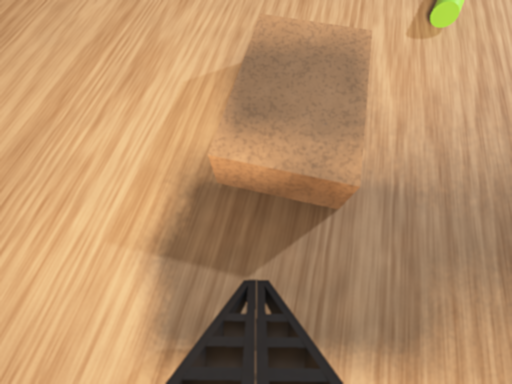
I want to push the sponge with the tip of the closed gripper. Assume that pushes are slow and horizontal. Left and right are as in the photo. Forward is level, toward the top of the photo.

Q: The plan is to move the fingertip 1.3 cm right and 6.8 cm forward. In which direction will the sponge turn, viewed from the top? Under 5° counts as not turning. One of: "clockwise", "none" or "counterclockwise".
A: none
